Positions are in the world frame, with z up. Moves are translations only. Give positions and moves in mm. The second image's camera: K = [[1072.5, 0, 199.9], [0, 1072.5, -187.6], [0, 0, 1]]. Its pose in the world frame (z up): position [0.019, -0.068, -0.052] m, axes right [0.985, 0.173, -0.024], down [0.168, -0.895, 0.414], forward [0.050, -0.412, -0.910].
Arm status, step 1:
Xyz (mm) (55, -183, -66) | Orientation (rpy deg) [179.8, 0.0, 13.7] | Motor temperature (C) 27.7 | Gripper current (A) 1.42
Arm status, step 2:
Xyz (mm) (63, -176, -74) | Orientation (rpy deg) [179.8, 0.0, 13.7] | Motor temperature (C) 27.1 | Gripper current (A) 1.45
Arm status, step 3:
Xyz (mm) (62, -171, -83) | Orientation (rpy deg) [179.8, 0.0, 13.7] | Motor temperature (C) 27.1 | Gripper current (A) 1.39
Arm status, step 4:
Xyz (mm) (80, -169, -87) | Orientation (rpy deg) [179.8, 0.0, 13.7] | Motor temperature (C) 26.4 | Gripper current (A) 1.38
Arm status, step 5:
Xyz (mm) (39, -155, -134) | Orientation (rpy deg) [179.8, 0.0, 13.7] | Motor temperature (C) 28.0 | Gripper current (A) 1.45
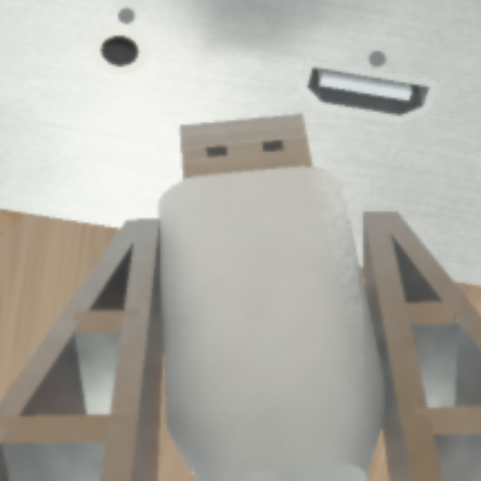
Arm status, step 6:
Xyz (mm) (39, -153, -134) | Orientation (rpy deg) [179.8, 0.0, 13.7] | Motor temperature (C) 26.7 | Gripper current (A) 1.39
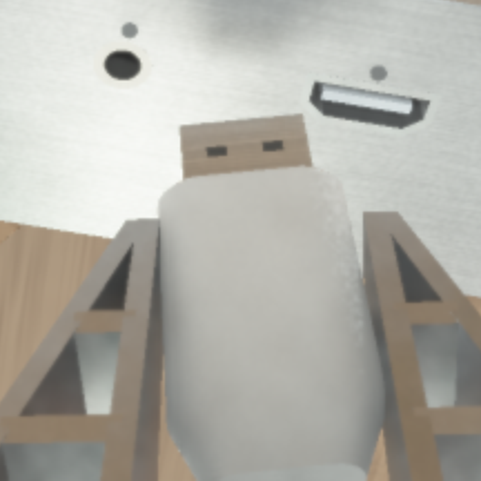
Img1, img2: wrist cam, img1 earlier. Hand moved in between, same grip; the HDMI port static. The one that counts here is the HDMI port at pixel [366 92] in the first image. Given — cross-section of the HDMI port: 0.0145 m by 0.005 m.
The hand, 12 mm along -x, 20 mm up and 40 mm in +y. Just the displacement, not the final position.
(-12, 40, 20)
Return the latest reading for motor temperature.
26.7 C
